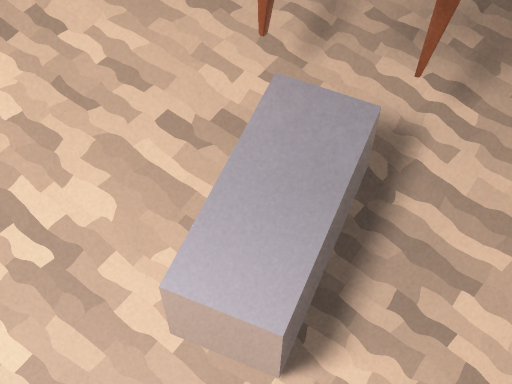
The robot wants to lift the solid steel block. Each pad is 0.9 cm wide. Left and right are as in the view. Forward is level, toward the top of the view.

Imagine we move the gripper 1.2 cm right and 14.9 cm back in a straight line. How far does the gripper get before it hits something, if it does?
About 3.7 cm
